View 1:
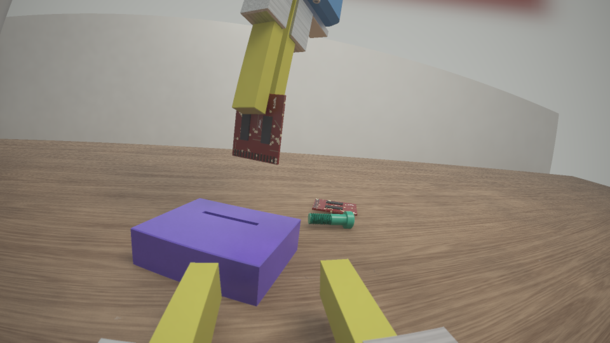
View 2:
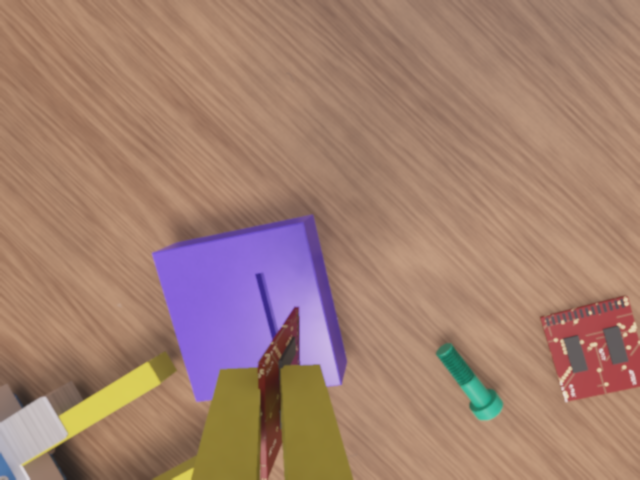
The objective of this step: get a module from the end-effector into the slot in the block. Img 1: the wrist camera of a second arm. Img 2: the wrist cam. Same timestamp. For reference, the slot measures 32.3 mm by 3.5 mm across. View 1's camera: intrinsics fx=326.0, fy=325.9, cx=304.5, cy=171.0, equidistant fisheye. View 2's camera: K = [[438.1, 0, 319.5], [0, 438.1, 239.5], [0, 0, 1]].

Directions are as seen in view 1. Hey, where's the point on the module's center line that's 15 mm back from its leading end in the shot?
[256, 132]

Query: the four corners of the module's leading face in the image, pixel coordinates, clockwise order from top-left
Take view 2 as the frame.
[294, 305], [299, 306], [300, 396], [295, 396]

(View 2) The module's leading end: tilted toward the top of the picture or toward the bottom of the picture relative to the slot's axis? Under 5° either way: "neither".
neither

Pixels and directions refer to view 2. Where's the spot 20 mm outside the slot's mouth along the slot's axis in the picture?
[252, 334]

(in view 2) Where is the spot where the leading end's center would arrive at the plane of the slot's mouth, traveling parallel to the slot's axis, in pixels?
[315, 316]

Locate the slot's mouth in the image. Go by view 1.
[229, 218]

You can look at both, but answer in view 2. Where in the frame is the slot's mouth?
[269, 313]

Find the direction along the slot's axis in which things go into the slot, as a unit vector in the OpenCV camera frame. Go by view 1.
[-0.12, 0.98, 0.18]

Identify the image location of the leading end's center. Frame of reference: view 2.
[297, 352]

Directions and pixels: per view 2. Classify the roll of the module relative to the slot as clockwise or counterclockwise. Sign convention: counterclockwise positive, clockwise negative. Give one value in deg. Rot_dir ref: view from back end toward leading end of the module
-13

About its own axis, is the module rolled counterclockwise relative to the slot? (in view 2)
No

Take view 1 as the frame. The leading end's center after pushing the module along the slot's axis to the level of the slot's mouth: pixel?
[250, 210]

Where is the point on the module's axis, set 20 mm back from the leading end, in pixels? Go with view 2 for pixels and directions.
[280, 386]

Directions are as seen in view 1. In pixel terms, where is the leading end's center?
[254, 159]
